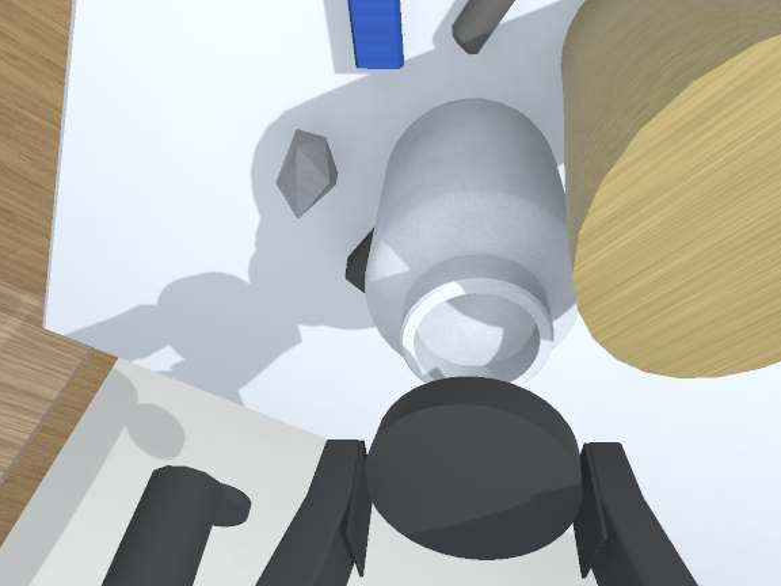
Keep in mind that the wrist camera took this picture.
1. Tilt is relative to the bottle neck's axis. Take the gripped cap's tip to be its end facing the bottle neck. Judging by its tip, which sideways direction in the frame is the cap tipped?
Right
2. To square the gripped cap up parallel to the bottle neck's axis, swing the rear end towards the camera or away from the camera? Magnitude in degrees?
away, 11.6°
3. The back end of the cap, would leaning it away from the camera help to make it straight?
Yes
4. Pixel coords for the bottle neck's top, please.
[476, 346]
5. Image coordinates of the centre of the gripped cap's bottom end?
[475, 461]
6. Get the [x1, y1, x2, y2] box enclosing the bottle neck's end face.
[403, 283, 551, 397]
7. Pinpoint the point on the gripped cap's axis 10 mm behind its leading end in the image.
[471, 487]
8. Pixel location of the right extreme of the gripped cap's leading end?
[579, 467]
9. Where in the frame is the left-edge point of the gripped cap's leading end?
[377, 456]
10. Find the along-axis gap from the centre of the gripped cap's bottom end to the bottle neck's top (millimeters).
46 mm
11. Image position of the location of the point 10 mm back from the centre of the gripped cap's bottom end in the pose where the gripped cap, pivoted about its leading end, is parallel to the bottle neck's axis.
[476, 492]
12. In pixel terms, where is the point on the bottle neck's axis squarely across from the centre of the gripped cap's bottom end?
[480, 460]
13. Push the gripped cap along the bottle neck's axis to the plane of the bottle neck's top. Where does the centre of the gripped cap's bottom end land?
[472, 348]
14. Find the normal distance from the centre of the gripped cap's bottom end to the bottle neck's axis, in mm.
2 mm
